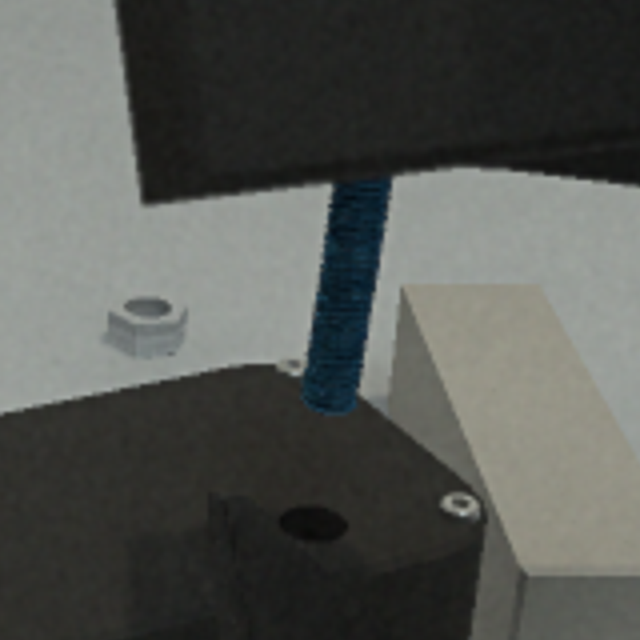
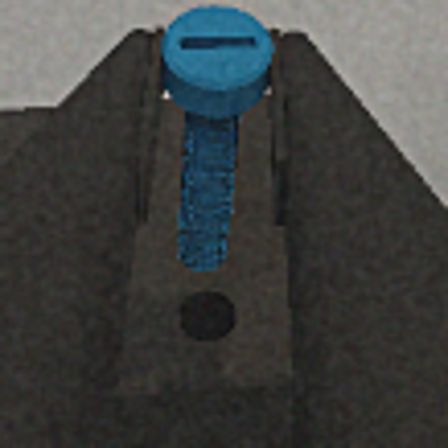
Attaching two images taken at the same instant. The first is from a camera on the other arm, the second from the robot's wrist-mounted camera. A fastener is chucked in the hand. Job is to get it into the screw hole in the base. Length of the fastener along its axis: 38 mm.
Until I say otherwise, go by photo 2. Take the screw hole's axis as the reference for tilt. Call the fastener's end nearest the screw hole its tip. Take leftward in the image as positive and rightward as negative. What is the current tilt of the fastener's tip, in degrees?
3°
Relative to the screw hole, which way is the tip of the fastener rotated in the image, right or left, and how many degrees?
Left, 3 degrees
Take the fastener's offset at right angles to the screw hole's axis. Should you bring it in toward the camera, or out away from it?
Out away from it
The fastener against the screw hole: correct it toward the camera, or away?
away
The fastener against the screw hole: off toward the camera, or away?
toward the camera
